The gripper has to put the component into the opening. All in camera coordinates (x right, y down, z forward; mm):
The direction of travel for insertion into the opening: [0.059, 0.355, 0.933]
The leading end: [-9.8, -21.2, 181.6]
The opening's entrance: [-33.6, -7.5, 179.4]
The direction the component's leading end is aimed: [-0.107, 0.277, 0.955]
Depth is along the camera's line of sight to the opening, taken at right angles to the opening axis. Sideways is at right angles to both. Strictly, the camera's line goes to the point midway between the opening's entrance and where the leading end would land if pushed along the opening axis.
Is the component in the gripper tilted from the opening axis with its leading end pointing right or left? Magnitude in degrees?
left, 7°

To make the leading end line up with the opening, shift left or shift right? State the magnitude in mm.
left, 27.2 mm

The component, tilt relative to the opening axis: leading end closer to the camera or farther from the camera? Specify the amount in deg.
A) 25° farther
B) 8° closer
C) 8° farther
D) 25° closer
C

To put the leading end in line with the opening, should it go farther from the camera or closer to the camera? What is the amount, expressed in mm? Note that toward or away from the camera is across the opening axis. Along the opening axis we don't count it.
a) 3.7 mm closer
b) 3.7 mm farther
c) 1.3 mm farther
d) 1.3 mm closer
a
